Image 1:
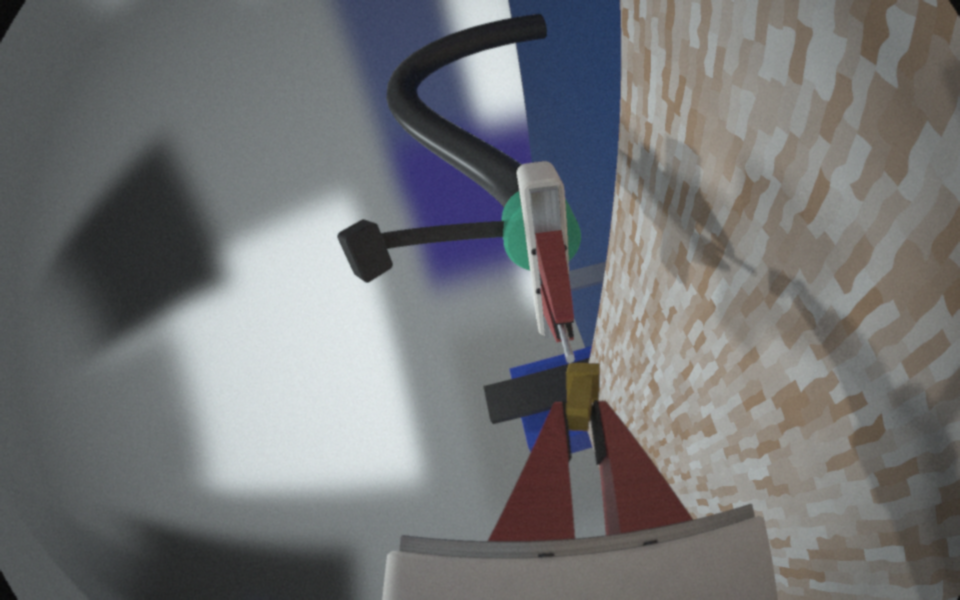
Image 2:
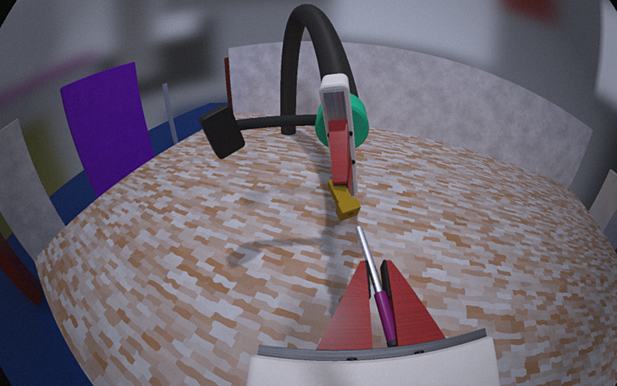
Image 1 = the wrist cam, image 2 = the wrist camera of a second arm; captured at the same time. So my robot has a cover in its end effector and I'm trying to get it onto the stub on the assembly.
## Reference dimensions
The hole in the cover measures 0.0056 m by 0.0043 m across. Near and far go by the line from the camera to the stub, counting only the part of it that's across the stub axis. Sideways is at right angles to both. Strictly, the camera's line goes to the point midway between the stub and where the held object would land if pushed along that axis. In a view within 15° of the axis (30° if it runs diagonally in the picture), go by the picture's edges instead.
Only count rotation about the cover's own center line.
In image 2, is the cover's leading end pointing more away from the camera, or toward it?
Toward
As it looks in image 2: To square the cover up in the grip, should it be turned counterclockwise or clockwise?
Counterclockwise
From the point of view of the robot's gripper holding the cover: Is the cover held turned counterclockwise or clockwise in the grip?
Counterclockwise
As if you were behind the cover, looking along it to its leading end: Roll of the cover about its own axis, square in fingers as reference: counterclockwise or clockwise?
Counterclockwise
